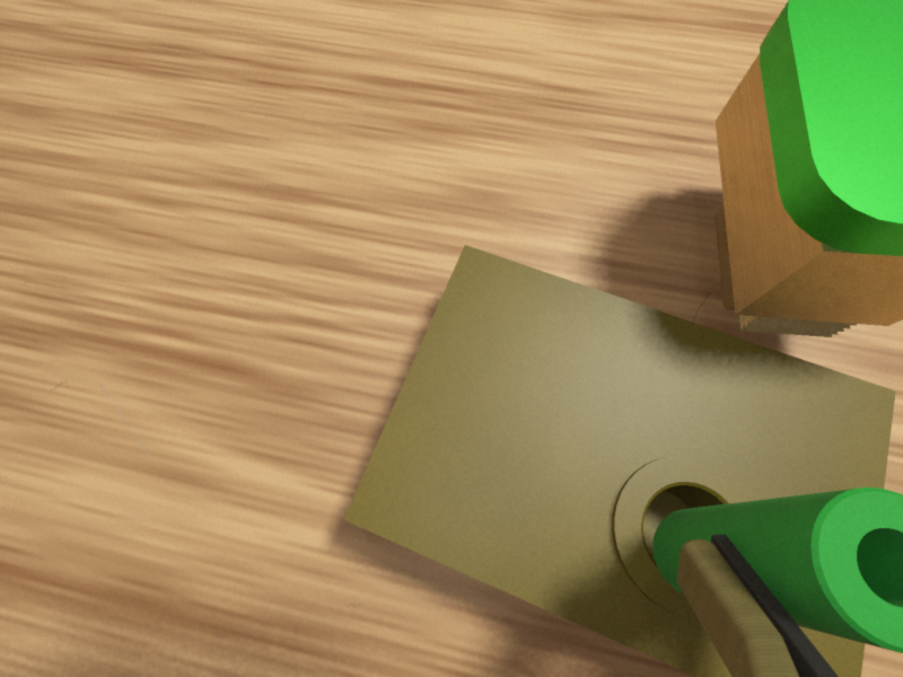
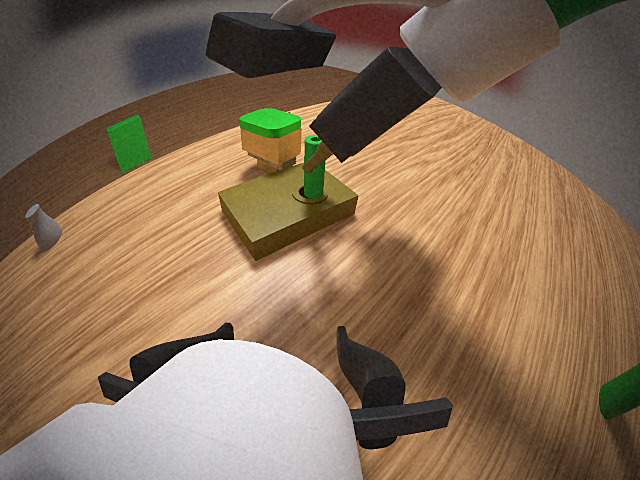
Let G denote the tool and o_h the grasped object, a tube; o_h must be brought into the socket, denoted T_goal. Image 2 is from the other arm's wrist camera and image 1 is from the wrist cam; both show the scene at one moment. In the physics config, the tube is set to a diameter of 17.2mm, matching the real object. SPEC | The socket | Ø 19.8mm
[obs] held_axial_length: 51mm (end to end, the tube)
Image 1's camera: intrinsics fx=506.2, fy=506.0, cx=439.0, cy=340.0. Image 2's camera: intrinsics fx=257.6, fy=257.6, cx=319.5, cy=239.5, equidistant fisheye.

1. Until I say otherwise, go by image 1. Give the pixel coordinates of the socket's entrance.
[692, 533]
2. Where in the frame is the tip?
[695, 552]
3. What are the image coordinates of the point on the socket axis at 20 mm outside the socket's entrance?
[743, 537]
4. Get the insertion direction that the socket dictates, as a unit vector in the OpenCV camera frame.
[0.03, 0.33, 0.94]
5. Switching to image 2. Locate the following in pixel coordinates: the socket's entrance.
[310, 191]
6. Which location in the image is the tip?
[313, 192]
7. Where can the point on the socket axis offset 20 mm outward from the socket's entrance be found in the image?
[311, 172]
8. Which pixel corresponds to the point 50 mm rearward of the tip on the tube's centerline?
[315, 140]
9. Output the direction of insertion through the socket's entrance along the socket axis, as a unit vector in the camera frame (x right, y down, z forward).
[-0.08, 0.68, 0.73]
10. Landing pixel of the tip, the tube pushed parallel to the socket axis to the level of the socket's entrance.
[313, 193]
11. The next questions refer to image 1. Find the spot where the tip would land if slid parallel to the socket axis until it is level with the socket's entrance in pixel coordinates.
[694, 552]
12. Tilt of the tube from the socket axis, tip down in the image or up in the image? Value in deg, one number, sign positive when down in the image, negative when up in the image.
1.8
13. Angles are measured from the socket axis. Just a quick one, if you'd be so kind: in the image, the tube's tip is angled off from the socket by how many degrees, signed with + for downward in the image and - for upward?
+1.8°
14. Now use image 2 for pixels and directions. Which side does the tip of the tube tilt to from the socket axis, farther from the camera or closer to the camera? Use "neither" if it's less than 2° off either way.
neither
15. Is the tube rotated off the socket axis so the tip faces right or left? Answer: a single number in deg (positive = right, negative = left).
1.8
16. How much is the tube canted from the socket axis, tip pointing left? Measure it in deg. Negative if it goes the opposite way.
-1.8
